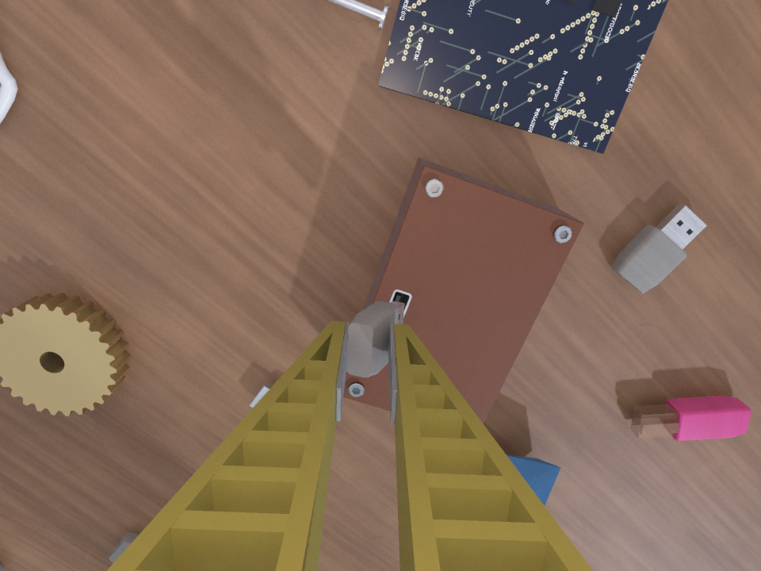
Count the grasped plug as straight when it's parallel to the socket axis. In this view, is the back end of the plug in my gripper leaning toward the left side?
Yes
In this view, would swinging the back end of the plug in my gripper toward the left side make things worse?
Yes
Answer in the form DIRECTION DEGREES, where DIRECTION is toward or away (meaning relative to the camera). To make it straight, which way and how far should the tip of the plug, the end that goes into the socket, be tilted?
toward 10.0
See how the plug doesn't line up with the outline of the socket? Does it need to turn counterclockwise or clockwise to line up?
clockwise
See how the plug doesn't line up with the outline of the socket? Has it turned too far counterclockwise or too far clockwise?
counterclockwise
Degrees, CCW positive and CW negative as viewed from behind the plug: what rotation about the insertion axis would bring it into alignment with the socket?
-16.6°
